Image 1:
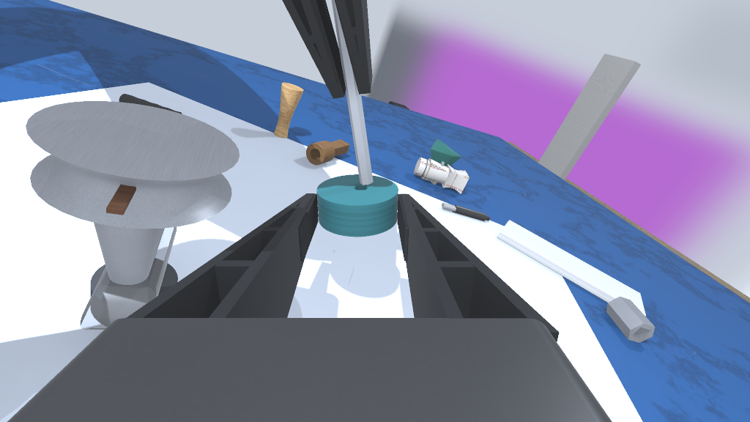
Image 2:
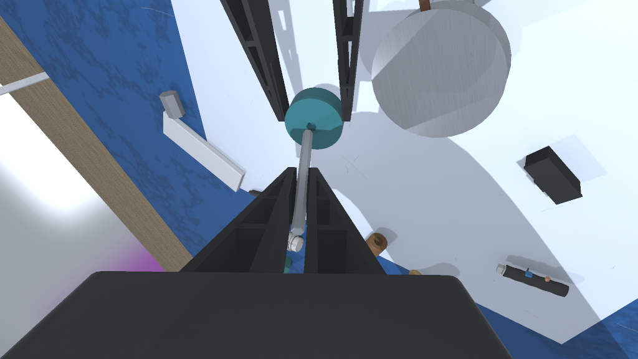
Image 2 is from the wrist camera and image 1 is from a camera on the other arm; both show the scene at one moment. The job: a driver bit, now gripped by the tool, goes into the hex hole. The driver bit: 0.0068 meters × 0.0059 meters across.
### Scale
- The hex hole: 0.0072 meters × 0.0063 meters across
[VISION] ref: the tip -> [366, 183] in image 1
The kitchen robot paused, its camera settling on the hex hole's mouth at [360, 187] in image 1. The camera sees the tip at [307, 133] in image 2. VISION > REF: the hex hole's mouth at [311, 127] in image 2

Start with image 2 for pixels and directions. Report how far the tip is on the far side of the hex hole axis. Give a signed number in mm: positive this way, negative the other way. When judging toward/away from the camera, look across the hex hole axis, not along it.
5
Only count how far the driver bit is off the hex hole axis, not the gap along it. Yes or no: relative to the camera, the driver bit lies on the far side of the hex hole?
Yes
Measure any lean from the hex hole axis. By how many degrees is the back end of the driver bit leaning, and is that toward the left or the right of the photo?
7.9°, toward the right.
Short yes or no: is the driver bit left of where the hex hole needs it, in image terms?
Yes
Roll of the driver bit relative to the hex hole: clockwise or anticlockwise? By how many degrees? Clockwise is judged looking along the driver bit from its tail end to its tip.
Hard to tell from this view: somewhere between 21.0° clockwise and 8.0° anticlockwise. A closer look or another angle would help.
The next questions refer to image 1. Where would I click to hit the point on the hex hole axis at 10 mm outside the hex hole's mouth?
[360, 168]
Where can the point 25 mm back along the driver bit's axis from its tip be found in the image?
[359, 134]
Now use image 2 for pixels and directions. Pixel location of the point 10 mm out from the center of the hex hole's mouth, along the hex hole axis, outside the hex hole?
[308, 135]
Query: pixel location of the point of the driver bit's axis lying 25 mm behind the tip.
[305, 155]
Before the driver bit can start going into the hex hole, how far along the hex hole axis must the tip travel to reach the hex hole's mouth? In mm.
1 mm
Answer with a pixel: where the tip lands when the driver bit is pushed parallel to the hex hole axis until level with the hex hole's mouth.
[308, 132]
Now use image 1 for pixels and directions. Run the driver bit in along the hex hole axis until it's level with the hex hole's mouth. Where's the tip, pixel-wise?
[366, 184]
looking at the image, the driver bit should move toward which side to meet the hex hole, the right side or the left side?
the left side
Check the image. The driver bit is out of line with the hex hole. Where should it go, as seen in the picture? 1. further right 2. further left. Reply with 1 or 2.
2
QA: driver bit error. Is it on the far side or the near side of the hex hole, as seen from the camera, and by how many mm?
Far side, 4 mm
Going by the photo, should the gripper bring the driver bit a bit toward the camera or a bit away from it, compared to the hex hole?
A bit toward the camera, 4 mm.
